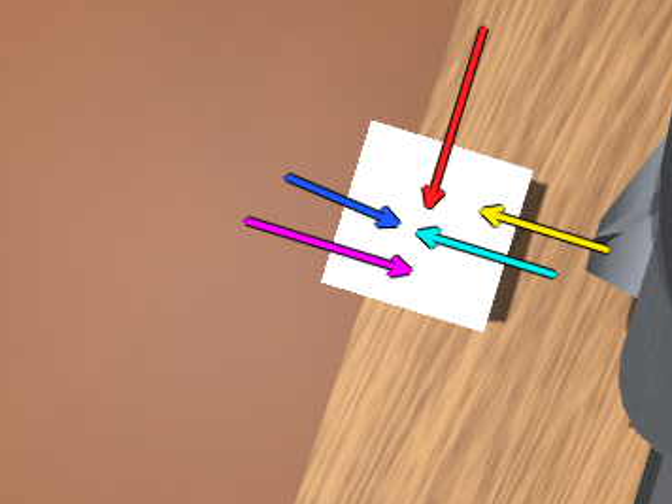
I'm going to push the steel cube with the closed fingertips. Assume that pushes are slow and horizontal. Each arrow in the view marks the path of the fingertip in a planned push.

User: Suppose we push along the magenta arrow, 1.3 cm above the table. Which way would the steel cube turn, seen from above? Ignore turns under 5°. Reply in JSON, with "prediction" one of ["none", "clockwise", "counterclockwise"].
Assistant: {"prediction": "counterclockwise"}
